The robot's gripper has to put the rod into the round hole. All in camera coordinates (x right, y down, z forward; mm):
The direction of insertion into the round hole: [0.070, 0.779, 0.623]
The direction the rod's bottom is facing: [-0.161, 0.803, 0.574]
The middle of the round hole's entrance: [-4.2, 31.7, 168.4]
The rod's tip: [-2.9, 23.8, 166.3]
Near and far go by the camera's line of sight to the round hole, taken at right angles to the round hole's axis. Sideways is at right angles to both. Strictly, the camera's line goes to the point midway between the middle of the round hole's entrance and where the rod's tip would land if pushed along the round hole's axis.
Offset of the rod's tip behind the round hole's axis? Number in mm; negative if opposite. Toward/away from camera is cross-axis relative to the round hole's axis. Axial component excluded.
3.1
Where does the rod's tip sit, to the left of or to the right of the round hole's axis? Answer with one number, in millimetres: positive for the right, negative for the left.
2.2
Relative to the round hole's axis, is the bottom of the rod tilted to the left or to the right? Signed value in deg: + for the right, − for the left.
-14
